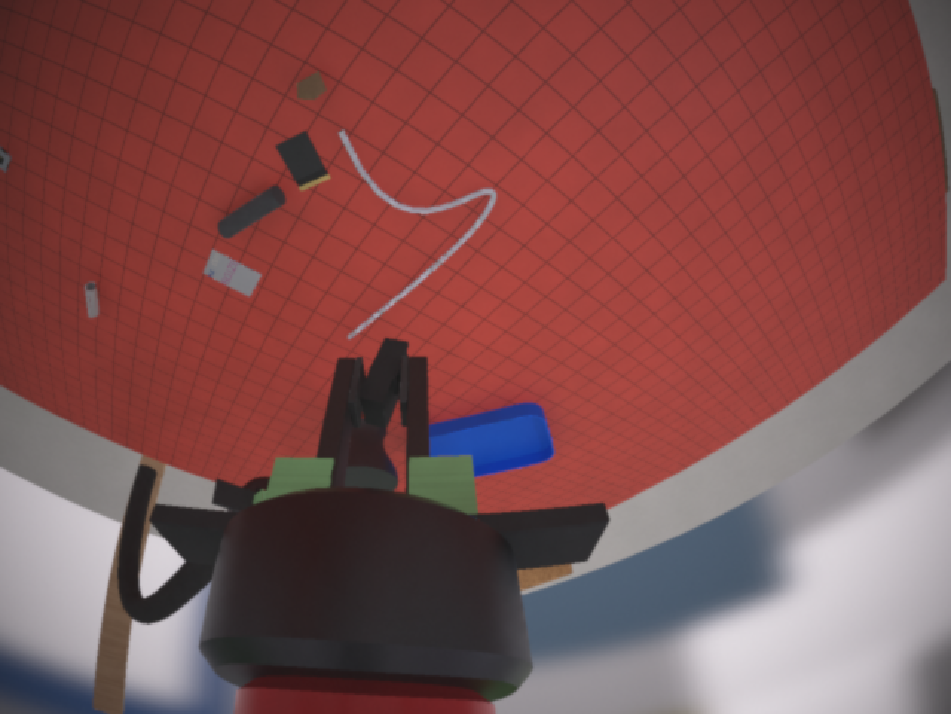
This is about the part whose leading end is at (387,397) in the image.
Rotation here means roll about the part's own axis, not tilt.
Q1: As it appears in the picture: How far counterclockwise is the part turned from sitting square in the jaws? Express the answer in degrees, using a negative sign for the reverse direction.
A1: -16
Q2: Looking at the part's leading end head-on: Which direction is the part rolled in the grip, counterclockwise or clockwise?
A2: Counterclockwise
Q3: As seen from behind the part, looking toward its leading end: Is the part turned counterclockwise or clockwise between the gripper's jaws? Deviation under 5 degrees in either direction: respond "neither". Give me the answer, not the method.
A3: Clockwise
